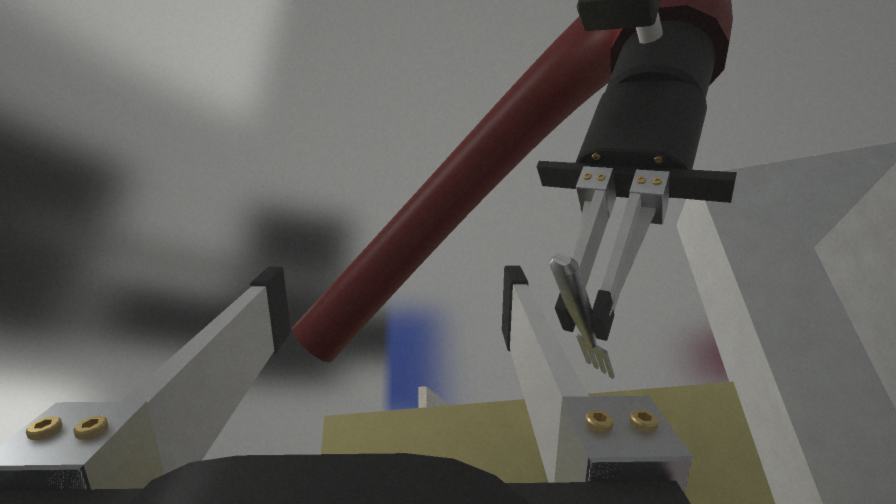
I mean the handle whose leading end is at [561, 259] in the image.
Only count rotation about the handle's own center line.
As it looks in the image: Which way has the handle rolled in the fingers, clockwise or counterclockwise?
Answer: Clockwise

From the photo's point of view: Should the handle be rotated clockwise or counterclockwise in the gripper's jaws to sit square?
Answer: Counterclockwise

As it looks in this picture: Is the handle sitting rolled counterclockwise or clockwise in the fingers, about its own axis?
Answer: Clockwise
